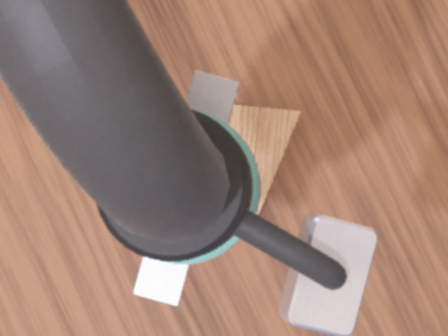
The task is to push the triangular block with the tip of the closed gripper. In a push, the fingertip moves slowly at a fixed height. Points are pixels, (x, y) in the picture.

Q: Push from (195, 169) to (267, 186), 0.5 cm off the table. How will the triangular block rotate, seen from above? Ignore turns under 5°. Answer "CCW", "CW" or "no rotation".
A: CCW

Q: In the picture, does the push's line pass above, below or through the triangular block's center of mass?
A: Below it

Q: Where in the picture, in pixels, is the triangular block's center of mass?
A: (259, 150)

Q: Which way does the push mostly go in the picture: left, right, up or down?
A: right
